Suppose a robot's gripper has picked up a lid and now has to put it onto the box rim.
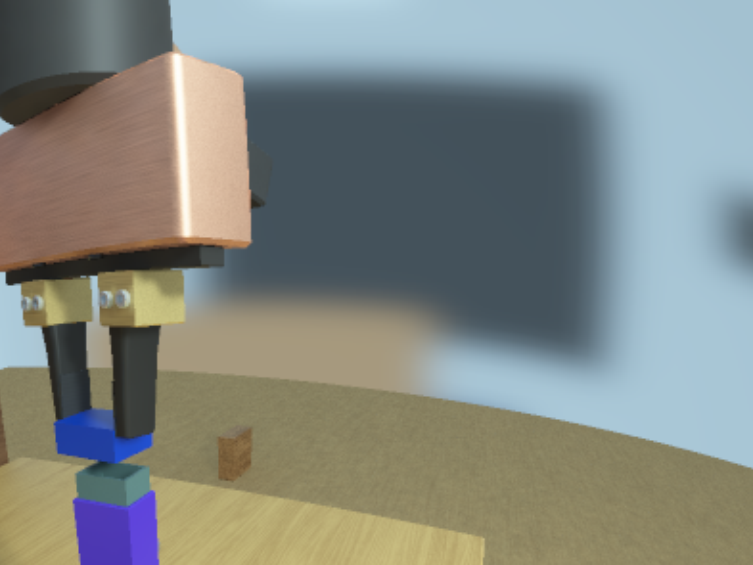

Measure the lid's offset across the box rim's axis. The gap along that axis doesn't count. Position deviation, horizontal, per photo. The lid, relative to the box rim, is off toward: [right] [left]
Left
